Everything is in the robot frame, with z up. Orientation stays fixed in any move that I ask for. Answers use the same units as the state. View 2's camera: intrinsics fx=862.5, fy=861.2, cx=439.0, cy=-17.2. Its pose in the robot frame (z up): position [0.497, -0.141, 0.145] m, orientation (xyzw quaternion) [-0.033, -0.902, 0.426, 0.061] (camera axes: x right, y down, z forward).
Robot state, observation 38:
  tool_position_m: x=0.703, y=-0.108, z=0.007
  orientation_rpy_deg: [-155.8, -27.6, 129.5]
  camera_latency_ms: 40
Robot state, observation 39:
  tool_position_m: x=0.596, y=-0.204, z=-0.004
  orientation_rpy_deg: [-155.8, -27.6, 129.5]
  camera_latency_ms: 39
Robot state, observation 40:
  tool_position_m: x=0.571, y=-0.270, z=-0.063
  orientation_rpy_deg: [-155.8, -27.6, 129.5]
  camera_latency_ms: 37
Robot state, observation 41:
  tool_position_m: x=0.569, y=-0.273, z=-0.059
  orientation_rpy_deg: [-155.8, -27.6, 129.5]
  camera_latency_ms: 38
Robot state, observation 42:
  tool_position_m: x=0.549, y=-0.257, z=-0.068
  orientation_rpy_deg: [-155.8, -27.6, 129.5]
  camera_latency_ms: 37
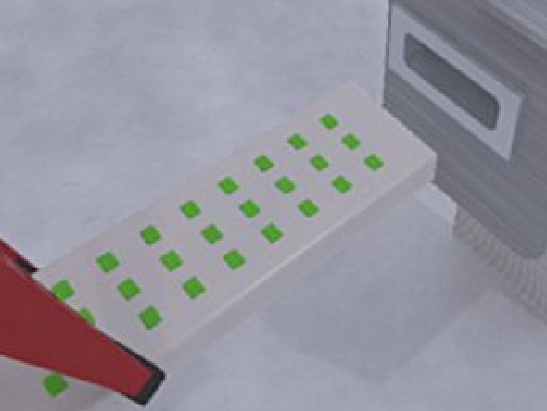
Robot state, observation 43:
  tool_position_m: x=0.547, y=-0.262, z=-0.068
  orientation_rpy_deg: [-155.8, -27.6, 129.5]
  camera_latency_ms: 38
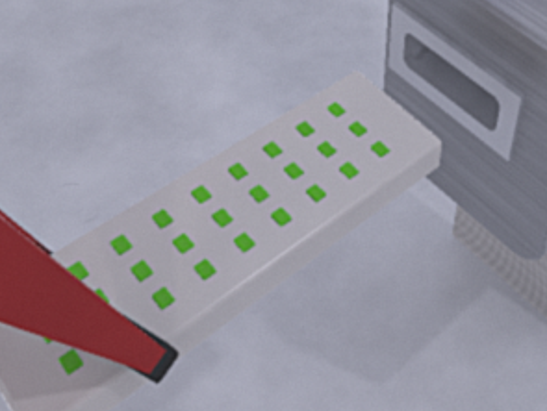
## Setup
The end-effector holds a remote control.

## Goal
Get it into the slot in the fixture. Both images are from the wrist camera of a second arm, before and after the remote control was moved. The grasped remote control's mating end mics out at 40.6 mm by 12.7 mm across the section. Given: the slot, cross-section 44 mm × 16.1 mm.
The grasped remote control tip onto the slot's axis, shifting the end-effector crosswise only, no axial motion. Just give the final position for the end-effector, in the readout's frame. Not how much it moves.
x=0.547, y=-0.262, z=-0.068
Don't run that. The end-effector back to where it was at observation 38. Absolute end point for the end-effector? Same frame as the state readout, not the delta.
x=0.703, y=-0.108, z=0.007
